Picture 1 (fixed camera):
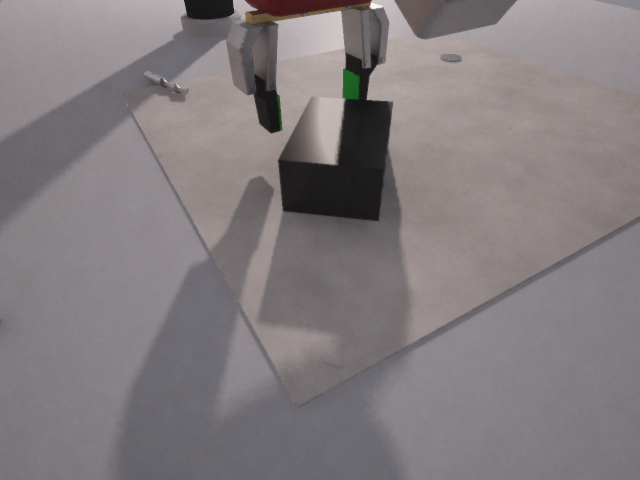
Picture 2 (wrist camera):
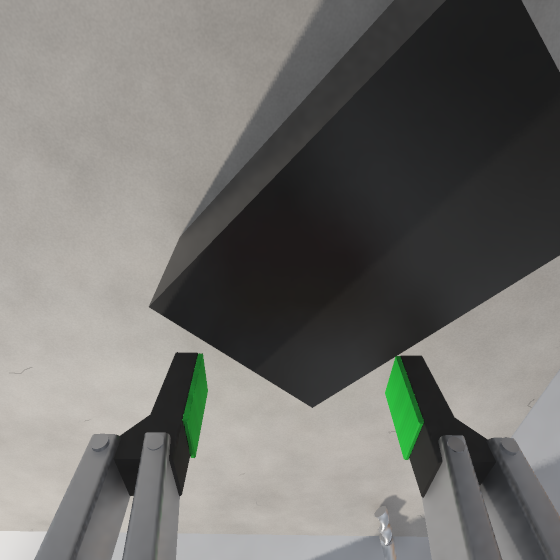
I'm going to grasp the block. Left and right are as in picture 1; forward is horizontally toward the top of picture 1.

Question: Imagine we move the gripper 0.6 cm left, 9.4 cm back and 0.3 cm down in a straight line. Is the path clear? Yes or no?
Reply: No
